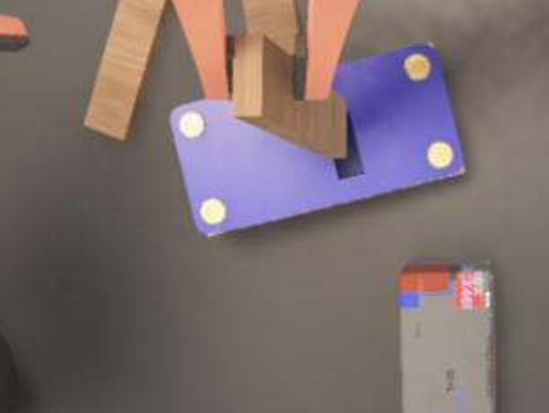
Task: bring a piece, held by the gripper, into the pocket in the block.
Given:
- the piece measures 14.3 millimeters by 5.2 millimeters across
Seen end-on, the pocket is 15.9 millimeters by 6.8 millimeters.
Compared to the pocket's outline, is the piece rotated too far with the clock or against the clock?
with
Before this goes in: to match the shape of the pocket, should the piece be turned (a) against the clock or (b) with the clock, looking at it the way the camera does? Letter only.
a
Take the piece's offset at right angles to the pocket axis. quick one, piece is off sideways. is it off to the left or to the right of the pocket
to the left
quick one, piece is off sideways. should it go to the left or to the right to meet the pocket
to the right
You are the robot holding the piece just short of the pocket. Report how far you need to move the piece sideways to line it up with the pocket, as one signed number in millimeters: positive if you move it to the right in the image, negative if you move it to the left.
+1.9 mm
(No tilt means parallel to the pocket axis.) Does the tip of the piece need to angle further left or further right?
Further left
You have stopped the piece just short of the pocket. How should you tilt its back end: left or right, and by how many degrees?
Right, 10°
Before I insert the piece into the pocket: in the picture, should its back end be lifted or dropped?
Dropped
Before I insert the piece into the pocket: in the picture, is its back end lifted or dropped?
Lifted
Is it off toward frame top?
Yes
